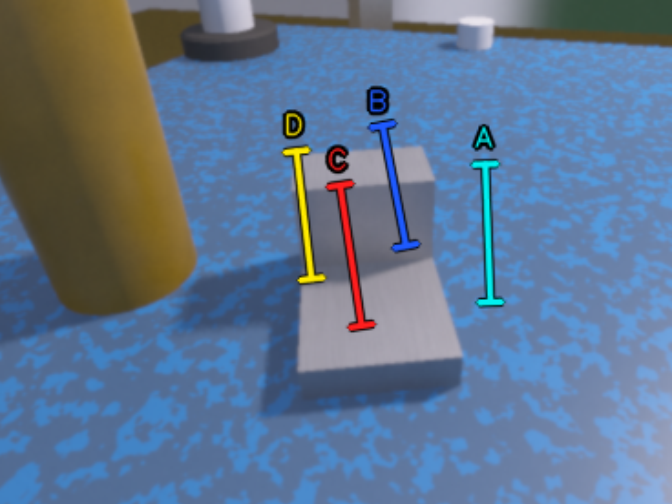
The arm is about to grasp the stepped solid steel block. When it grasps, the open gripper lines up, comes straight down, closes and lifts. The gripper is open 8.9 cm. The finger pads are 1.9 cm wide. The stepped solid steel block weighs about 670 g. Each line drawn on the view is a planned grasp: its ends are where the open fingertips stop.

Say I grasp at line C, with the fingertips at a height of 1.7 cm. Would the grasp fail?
No
